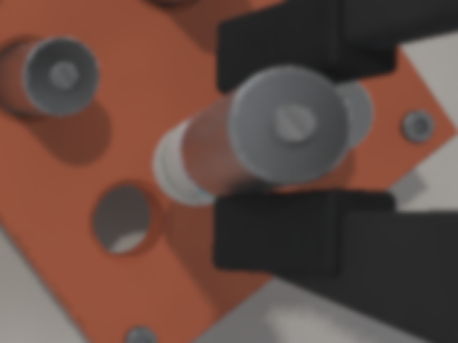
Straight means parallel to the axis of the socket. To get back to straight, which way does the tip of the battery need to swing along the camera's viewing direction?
Toward the camera

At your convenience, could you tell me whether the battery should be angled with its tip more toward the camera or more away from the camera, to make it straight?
Toward

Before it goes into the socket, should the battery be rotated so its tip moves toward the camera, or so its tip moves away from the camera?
It should be rotated so its tip moves toward the camera.

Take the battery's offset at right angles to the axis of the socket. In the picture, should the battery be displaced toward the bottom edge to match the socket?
Yes

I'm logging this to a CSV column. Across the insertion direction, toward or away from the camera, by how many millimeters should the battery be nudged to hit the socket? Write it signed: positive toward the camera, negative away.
-3.4

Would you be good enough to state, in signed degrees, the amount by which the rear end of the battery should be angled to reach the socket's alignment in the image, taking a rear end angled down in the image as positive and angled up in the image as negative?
+5°
